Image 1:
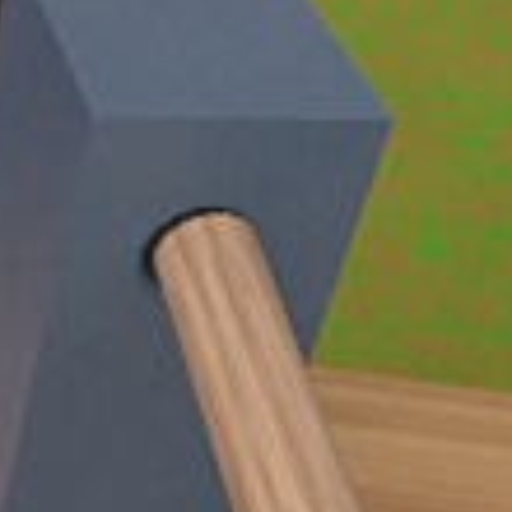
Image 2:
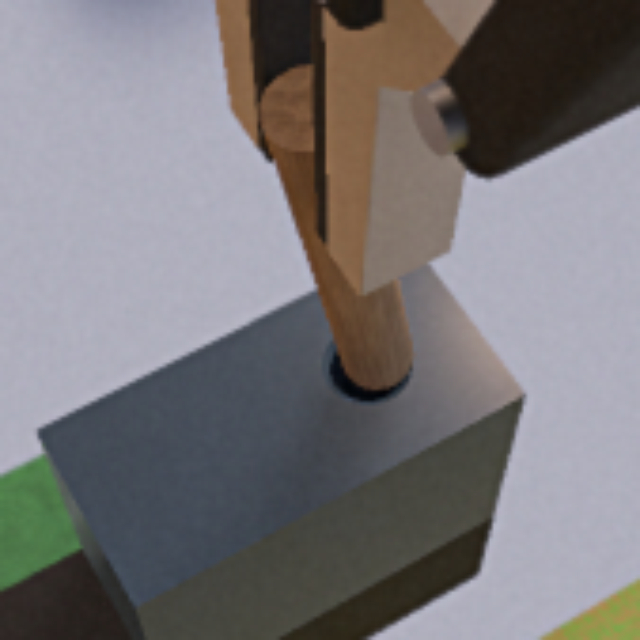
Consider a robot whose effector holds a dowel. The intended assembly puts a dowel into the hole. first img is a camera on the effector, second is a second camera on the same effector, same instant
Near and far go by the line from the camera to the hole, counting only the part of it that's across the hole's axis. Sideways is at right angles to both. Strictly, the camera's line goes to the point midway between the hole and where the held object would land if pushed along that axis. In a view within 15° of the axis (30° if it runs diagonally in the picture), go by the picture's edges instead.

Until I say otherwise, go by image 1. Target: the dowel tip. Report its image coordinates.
(205, 250)
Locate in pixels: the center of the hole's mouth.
(198, 259)
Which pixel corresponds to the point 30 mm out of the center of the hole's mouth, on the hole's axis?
(293, 456)
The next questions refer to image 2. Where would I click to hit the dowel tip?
(377, 355)
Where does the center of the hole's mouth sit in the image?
(367, 364)
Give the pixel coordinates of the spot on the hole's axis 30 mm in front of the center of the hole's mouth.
(374, 230)
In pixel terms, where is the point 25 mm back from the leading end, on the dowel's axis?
(353, 267)
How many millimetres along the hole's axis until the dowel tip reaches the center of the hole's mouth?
1.0 mm
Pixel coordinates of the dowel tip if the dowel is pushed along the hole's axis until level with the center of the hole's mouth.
(377, 359)
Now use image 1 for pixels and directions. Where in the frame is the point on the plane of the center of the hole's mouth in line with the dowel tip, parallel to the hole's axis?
(202, 245)
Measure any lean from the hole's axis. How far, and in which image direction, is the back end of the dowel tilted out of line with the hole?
5° to the left
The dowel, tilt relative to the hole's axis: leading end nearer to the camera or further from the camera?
nearer
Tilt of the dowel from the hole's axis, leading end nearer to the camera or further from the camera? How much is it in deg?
9° nearer
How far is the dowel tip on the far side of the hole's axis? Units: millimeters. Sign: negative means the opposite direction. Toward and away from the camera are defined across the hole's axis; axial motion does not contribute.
-1.3
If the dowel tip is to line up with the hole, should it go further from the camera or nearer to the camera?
further
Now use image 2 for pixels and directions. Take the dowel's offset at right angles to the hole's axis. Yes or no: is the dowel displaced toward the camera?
No
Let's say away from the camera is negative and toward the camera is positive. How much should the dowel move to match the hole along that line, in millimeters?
+0.9 mm
